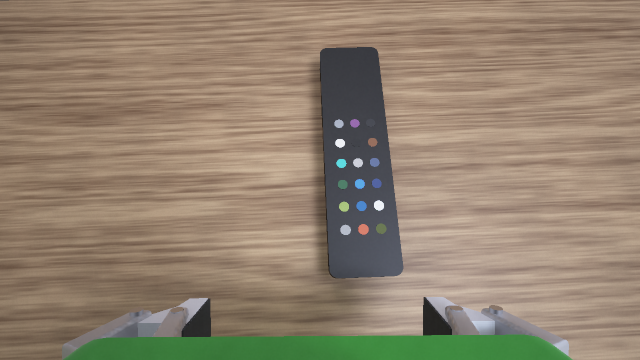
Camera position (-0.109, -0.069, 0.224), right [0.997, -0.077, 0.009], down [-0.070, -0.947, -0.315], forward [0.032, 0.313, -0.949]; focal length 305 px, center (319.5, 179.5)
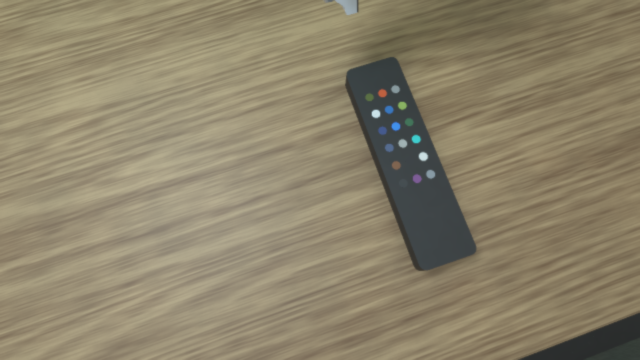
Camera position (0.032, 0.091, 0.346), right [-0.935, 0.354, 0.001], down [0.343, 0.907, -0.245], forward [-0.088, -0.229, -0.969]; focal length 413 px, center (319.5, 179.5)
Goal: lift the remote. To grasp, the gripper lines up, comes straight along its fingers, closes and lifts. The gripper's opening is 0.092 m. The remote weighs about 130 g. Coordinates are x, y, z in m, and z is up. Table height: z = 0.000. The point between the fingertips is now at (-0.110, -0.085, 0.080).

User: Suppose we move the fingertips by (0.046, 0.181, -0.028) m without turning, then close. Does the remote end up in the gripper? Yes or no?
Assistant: No

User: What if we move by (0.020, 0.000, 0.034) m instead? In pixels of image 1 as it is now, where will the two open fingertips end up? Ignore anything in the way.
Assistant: (236, 326) and (514, 324)

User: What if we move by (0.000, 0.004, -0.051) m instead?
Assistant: (239, 301) and (393, 300)

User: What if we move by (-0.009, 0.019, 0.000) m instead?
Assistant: (192, 274) and (395, 273)

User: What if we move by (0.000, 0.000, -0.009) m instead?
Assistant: (217, 316) and (416, 315)

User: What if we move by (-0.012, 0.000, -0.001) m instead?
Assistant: (184, 321) and (395, 319)
